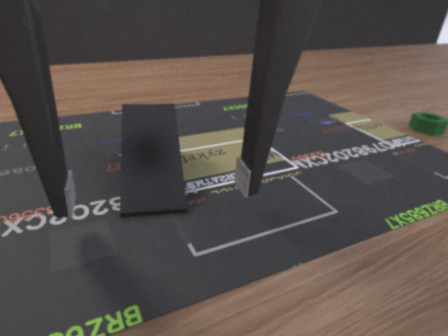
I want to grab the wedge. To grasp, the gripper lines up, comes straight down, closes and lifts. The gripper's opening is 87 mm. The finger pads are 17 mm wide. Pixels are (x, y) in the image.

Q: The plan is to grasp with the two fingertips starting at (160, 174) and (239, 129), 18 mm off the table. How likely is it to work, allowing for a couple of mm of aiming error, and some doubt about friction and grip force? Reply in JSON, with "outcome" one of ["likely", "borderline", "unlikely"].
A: {"outcome": "unlikely"}
